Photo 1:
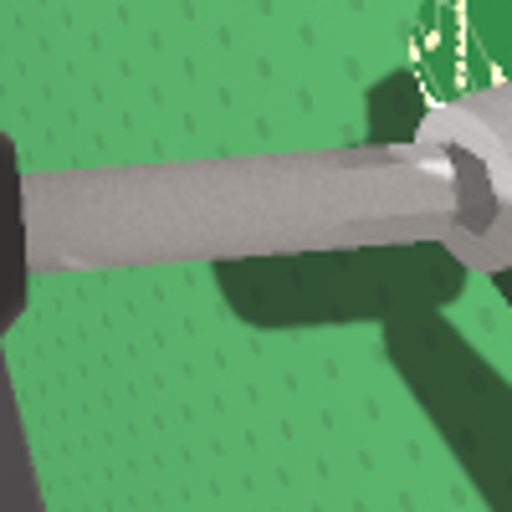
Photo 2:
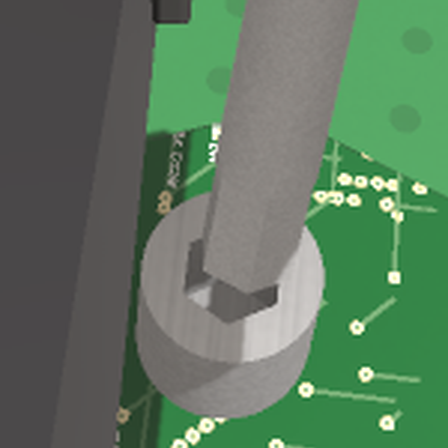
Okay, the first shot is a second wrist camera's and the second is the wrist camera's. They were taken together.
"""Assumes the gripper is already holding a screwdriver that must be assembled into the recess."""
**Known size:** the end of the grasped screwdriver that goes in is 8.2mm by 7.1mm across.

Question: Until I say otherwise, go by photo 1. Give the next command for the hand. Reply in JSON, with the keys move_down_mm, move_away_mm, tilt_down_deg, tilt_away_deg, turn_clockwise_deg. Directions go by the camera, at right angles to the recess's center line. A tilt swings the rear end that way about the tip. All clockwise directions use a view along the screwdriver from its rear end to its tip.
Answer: {"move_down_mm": 0.7, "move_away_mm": 0.5, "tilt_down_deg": 15, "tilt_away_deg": -15, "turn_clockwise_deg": 5}
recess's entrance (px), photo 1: (466, 189)
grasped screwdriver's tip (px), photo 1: (446, 189)
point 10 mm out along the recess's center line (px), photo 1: (373, 226)
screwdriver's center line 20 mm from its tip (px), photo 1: (214, 209)
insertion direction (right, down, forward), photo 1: [0.92, -0.29, 0.25]
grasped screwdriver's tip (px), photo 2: (245, 261)
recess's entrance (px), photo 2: (232, 273)
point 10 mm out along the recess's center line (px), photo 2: (242, 213)
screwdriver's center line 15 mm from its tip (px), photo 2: (278, 112)
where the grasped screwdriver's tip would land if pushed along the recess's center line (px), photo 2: (243, 274)
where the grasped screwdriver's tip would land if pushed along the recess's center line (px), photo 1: (467, 181)
